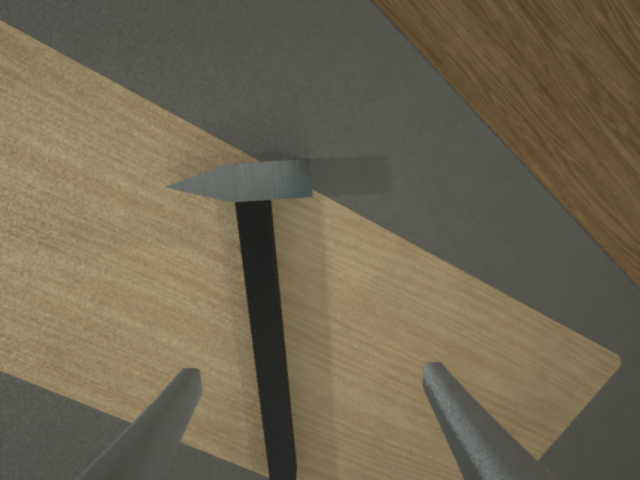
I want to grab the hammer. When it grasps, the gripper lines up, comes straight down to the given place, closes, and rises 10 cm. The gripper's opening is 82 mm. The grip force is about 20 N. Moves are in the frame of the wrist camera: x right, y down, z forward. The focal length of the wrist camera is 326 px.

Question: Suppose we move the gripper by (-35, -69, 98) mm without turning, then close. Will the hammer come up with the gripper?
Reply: Yes

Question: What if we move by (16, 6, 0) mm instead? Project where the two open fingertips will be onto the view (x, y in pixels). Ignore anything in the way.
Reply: (245, 396) and (467, 390)

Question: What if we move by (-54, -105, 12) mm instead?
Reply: (78, 108) and (281, 106)

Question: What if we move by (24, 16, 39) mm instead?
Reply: (279, 378) and (446, 374)

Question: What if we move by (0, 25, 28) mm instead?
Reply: (223, 408) and (403, 403)

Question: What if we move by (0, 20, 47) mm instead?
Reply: (234, 380) and (394, 376)

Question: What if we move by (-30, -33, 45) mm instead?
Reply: (173, 277) and (336, 274)

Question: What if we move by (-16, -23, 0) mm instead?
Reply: (157, 317) and (379, 312)
